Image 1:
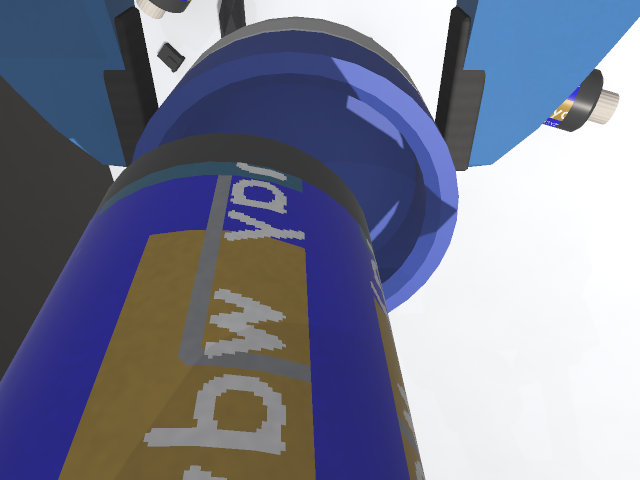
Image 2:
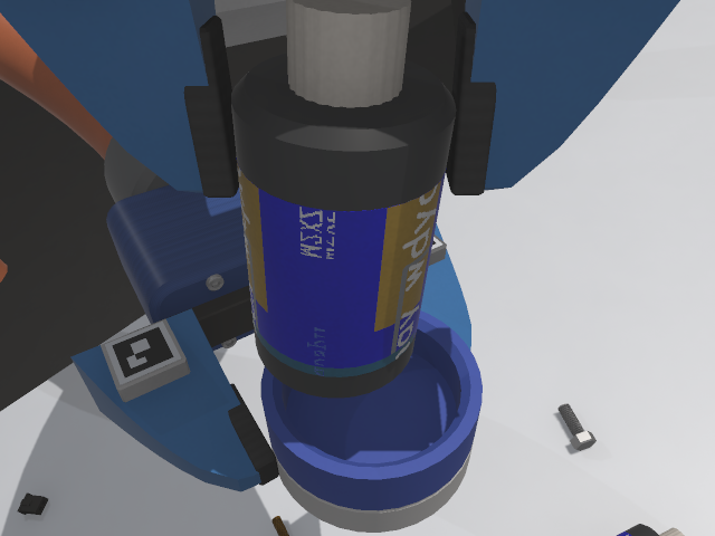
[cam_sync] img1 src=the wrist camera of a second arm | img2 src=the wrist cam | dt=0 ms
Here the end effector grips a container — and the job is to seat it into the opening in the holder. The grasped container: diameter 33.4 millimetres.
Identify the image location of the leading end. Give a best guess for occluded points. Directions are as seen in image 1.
x=238, y=246

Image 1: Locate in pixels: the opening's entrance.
x=294, y=220

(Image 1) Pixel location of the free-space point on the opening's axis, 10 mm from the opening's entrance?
x=291, y=259

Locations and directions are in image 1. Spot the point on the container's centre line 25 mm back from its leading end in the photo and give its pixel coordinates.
x=215, y=422

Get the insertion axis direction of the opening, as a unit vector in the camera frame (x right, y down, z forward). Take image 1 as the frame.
[0.00, -0.57, 0.82]

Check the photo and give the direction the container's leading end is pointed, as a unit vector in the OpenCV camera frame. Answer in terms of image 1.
[-0.05, -0.60, 0.80]

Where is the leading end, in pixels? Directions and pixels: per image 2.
x=335, y=338

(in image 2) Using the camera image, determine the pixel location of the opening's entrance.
x=371, y=376

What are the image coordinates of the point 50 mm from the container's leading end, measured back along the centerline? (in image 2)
x=343, y=121

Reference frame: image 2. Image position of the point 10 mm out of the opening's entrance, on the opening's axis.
x=371, y=347

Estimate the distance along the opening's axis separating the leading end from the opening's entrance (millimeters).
12.8 mm

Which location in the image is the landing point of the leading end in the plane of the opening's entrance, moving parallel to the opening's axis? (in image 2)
x=337, y=376

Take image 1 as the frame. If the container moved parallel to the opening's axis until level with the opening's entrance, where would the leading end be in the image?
x=250, y=197

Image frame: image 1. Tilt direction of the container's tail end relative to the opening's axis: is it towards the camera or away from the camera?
Away

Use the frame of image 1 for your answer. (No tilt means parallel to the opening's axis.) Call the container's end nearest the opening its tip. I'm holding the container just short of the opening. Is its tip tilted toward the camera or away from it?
Toward the camera.

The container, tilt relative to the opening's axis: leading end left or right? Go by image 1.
Left

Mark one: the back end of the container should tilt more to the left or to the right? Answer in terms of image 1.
left

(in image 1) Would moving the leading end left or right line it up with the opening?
Right

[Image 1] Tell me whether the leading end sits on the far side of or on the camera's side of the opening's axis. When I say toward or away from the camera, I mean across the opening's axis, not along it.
Camera's side

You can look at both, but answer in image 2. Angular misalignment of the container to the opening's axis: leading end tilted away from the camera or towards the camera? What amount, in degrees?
Away, 1°
